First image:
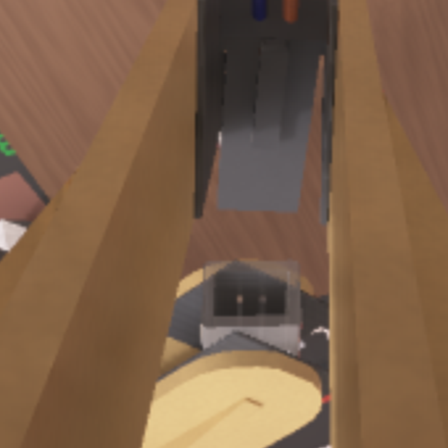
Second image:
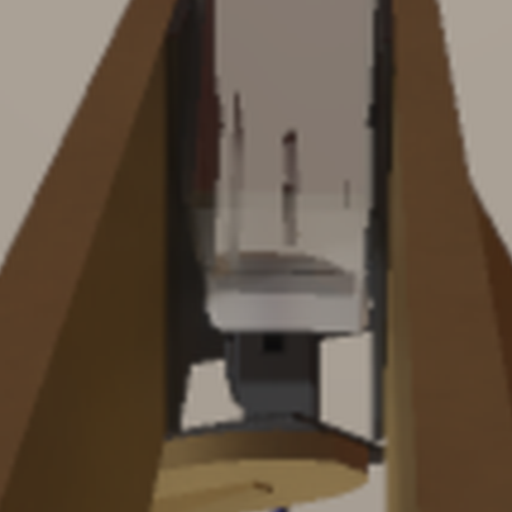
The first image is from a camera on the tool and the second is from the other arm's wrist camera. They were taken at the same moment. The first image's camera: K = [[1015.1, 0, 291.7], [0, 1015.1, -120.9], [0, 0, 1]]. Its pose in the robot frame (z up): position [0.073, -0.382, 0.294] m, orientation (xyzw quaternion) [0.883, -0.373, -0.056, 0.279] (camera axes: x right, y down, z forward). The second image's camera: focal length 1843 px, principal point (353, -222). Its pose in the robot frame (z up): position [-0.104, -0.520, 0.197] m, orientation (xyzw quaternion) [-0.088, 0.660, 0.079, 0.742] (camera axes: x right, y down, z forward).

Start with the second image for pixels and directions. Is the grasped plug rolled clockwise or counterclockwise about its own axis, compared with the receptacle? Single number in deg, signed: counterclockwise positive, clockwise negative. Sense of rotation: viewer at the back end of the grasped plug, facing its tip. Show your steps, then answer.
Across its tip, its midline runs from (235, 320) to (312, 319)
Matched to the receptacle, that would run from (235, 319) to (312, 321)
So it's rolled about 2° clockwise
Answer: -2
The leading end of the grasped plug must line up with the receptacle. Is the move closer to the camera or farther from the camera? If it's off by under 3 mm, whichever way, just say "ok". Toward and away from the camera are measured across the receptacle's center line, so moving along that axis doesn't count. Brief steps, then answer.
The second image: tip at (274, 320), receptacle at (293, 223)
The first image: tip at (257, 191), receptacle at (251, 292)
Let g be the gap along the axis, d the offset away from the second image's camera, and s the offset to the right in the second image
s ≈ -1.8 mm
In the second image it looks 6.6 mm out along the axis: 0.29 g - 0.96 d - 0.03 s = 6.6
In the first image it looks 10.7 mm out along the axis: 0.51 g - 0.08 d + 0.86 s = 10.7
Solving: g = 24.1 mm, d = 0.5 mm
Answer: ok
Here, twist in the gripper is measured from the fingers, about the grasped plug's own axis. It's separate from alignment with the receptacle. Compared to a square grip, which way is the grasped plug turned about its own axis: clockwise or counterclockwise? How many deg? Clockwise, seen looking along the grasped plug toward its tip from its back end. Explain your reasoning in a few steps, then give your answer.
Across its tip, its midline runs from (235, 320) to (312, 319)
Square in the fingers, that would run from (235, 322) to (312, 317)
So it's rolled about 3° counterclockwise
Answer: 3° counterclockwise
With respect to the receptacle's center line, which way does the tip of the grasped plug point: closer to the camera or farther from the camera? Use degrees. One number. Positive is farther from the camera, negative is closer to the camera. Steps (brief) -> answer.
Tip at (274, 320)
20 mm back along its center line: (281, 371)
If it were straight, that would be at (281, 381)
The difference has a component of 9.8 px farther from the camera
At about 12.63 px/mm, that's 9.8 / 12.63 = 0.8 mm
Its back end leans asin(0.8 / 20) = 2° that way, so its tip points closer to the camera
Answer: -2
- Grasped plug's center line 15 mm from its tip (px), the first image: (266, 104)
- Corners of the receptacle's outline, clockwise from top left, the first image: (214, 271), (288, 270), (290, 314), (213, 316)
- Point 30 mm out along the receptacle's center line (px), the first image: (256, 146)
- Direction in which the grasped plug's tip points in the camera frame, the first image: [-0.08, 0.79, 0.61]
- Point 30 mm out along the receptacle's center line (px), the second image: (301, 342)
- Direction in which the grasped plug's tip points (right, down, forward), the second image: [0.01, -0.47, -0.88]
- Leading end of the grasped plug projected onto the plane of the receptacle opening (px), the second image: (261, 219)
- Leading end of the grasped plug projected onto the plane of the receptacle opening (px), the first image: (253, 306)
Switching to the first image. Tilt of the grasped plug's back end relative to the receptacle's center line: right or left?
Right
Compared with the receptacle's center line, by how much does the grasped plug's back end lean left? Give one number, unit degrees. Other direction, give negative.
-2
